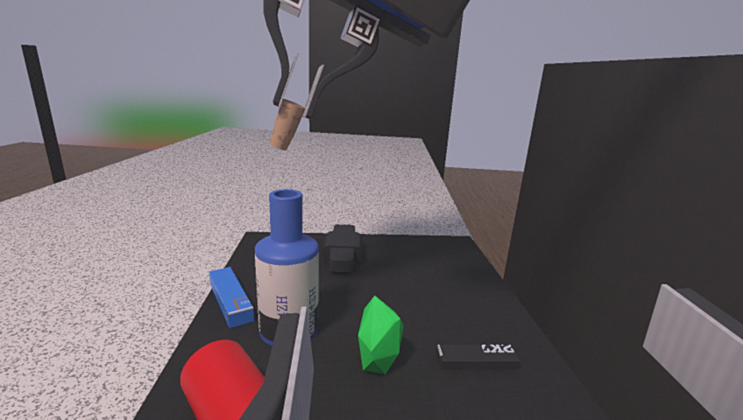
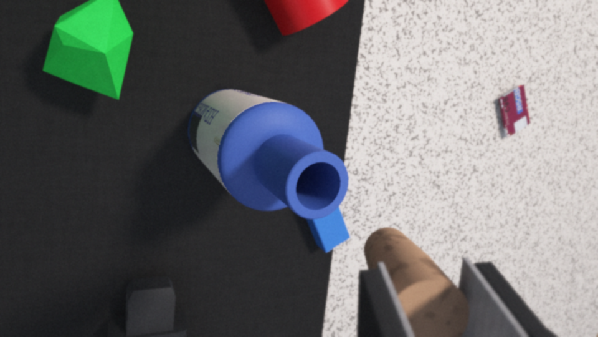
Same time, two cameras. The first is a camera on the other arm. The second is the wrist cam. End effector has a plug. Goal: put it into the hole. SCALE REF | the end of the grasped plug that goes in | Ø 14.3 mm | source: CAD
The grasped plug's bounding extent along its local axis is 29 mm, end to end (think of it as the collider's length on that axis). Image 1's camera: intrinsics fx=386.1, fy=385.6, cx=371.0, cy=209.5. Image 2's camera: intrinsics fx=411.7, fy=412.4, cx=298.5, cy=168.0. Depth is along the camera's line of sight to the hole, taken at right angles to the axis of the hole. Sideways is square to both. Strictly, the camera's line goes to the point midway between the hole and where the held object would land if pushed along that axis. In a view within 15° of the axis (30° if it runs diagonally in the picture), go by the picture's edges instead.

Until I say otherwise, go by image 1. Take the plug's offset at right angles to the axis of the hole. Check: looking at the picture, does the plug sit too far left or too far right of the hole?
Too far left
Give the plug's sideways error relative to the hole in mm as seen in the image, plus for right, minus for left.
-4.0 mm
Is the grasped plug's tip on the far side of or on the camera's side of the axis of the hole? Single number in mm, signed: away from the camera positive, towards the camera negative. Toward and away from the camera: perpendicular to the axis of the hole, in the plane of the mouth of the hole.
8.5
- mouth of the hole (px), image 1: (285,193)
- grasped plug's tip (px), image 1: (278,146)
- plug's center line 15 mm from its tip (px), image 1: (286,125)
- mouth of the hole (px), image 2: (318,186)
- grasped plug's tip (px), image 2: (386,248)
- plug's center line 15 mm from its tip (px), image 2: (404,278)
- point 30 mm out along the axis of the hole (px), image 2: (374,221)
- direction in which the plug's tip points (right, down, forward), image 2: [-0.06, -0.24, 0.97]
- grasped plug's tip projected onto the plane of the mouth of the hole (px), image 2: (330,209)
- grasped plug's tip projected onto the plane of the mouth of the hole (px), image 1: (279,190)
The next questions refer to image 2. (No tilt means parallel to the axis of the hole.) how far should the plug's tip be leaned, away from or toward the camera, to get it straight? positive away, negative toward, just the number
-18°
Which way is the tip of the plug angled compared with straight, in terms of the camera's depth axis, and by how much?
Away from the camera, 18°
